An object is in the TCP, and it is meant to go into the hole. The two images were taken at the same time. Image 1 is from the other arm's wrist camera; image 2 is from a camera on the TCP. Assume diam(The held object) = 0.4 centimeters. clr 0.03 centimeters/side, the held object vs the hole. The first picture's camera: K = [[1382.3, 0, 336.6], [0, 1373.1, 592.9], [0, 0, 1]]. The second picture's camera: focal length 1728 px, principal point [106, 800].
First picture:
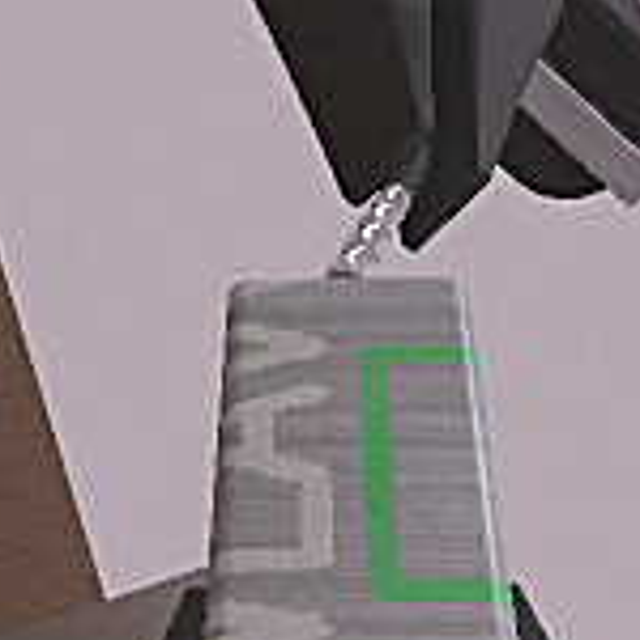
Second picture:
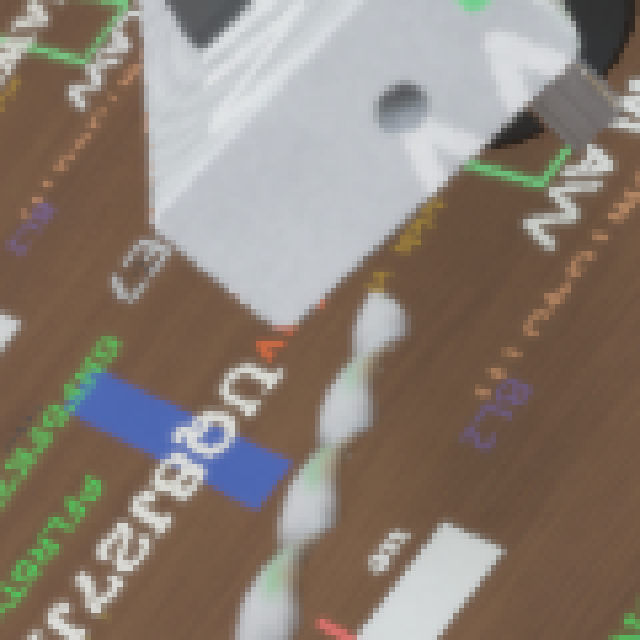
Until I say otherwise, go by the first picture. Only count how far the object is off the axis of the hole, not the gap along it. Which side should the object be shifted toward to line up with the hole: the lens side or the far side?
the lens side

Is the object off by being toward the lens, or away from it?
Away from the lens, 4.7 mm.

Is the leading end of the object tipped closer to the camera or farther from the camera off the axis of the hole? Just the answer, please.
closer

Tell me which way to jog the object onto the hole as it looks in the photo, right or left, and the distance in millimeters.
Left, 1.0 millimeters

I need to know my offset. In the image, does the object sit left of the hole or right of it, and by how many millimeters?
Right of it, 1.0 mm

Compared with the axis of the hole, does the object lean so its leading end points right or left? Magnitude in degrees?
9 deg left
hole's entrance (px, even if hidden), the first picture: [337, 421]
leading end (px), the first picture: [346, 280]
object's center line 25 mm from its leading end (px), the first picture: [381, 221]
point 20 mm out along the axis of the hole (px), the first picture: [334, 278]
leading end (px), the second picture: [390, 312]
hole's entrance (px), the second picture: [402, 109]
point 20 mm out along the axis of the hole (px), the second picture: [436, 229]
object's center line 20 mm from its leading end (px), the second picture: [319, 494]
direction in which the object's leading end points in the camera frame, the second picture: [0.32, -0.76, 0.56]
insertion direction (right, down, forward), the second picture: [-0.01, -0.72, 0.69]
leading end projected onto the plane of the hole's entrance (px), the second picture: [350, 142]
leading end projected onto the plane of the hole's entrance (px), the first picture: [352, 466]

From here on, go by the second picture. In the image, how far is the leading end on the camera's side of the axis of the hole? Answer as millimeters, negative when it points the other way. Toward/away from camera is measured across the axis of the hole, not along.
-1.3

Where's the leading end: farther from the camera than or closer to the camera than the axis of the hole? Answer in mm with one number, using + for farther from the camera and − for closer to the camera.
1.3
